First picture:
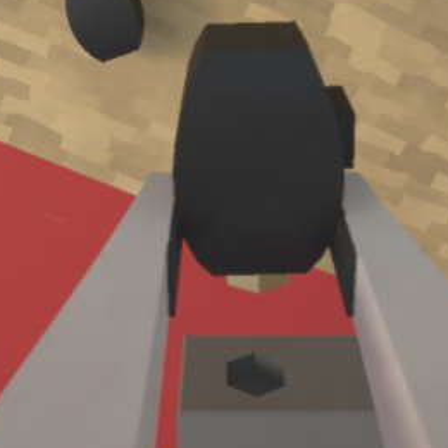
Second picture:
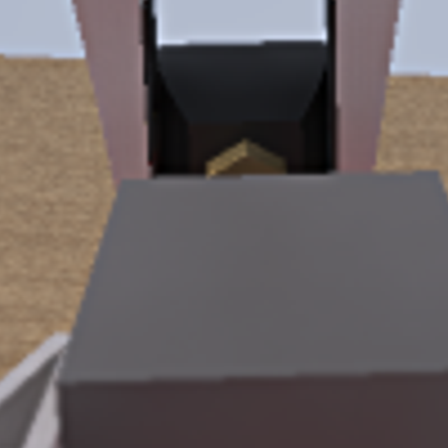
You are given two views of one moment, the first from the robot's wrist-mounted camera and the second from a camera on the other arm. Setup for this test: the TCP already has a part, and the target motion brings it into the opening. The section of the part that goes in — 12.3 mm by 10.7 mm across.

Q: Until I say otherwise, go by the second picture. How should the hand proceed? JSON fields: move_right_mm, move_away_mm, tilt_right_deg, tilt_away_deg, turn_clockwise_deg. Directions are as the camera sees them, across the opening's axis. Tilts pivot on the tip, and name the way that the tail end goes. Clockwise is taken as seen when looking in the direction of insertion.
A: {"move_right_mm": 0.0, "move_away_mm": 0.0, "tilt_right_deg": 2, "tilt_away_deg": 0, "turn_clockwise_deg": 0}
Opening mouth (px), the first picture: [256, 373]
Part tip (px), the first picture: [257, 274]
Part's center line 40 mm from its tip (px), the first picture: [253, 58]
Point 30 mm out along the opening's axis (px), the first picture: [258, 229]
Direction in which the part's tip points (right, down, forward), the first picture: [0.03, 0.95, 0.31]
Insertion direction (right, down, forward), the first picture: [0.00, 0.95, 0.31]
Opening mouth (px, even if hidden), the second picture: [244, 254]
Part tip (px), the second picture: [247, 195]
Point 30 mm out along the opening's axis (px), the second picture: [248, 173]
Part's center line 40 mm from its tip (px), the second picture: [244, 112]
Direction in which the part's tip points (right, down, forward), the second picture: [0.07, 0.27, -0.96]
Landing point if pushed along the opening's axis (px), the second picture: [244, 255]
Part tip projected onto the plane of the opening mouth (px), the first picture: [255, 373]
